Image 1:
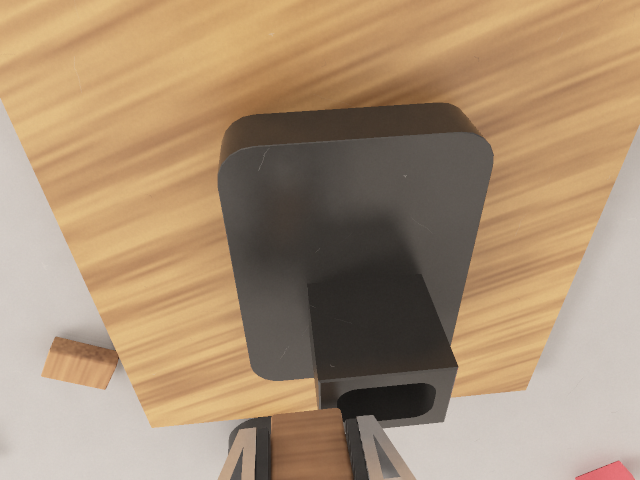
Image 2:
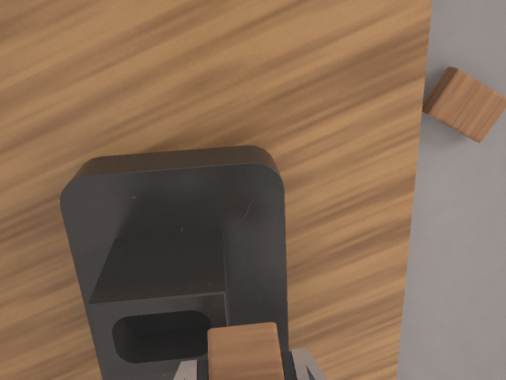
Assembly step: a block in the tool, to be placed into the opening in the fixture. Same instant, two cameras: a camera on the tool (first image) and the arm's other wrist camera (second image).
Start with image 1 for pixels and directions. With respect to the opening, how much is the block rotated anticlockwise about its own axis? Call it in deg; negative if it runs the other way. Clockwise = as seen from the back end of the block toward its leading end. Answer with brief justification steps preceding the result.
Across its leading end, its midline runs from (271,426) to (341,418)
Matched to the opening, that would run from (271,425) to (341,418)
So it's rolled about 1° anticlockwise
Final answer: 1
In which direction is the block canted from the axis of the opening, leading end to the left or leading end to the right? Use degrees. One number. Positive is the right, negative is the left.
-2
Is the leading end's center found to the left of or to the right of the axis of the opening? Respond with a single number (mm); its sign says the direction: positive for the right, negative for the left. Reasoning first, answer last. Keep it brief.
Leading end at (306,422), opening at (386,404)
Gap along the axis ≈ 1.9 mm
Pushed straight in, it lands at (305,414)
Its miss has a component of 80.6 px to the left
Scale that way ≈ 4.62 px/mm
Offset = 80.6 / 4.62 = 17.4 mm
Final answer: -17.4
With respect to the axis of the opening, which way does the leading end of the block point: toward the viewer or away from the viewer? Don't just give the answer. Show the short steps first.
If it were straight, the block would be seen about 59° from end-on
It's seen about 41° from end-on
Its back end leans 59 - 41 = 18° toward the viewer, so its leading end points away from the viewer
Final answer: away
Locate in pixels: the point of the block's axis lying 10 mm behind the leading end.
(309,458)
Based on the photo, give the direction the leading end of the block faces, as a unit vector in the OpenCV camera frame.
[-0.08, -0.35, 0.93]
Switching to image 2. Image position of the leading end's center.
(242,332)
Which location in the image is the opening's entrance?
(163,337)
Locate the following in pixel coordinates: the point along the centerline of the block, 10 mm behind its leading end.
(246,376)
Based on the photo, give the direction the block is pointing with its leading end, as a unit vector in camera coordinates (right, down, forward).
[-0.10, -0.65, 0.75]
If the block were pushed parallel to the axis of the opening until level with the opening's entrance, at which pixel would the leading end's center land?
(241,326)
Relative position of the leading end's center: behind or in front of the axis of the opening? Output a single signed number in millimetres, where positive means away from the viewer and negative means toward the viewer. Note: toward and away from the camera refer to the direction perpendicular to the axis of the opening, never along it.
-2.9
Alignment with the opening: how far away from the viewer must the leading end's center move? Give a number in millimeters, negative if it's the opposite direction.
2.9
